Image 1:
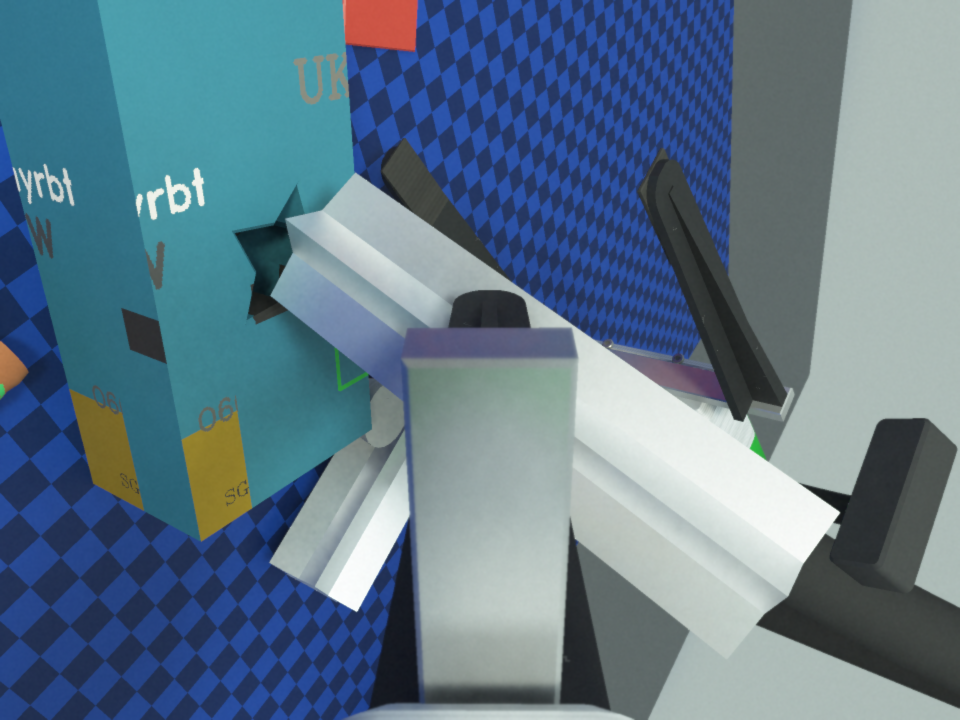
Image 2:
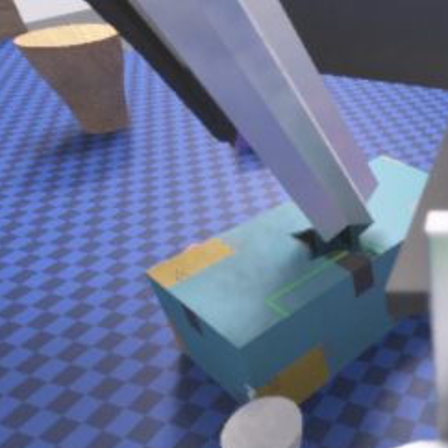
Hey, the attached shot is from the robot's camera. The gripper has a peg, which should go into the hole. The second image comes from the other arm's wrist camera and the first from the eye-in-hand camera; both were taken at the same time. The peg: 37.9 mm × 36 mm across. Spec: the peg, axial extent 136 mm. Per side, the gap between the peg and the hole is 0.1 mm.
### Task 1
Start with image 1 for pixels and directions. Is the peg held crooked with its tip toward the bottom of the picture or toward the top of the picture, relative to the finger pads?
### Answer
Up
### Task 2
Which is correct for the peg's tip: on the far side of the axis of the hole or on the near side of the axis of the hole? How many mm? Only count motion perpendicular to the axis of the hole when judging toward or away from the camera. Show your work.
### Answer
Image 1: tip at [323, 240], hole at [289, 260]
Image 2: tip at [344, 208], hole at [333, 235]
Let g be the gap along the axis, d the offset away from image 1's camera, and s the offset downward in image 1
s ≈ -7.2 mm
In image 1 it looks 7.1 mm out along the axis: 0.72 g + 0.7 d + 0.02 s = 7.1
In image 2 it looks 11.6 mm out along the axis: 0.83 g - 0.55 d - 0.09 s = 11.6
Solving: g = 11.9 mm, d = -1.9 mm
=> 1.9 mm to the near side
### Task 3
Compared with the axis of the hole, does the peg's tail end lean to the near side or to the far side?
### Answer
Far side
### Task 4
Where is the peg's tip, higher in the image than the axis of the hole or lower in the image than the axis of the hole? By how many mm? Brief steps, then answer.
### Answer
Tip at [323, 240], hole at [289, 260]
Gap along the axis ≈ 12.0 mm
Pushed straight in, it lands at [290, 233]
Its miss has a component of 27.0 px toward the top of the picture
Scale that way ≈ 3.74 px/mm
Offset = 27.0 / 3.74 = 7.2 mm
=> 7.2 mm higher
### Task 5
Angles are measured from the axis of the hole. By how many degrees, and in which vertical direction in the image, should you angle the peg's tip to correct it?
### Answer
20° down
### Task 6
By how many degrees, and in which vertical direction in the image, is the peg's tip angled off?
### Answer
20° up
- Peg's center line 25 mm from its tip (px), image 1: [394, 293]
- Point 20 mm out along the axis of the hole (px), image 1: [345, 275]
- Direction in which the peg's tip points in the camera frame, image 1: [-0.76, -0.57, 0.30]
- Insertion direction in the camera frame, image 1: [-0.83, -0.25, 0.50]
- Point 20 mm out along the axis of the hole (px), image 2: [327, 198]
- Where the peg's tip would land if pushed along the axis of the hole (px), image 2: [347, 229]
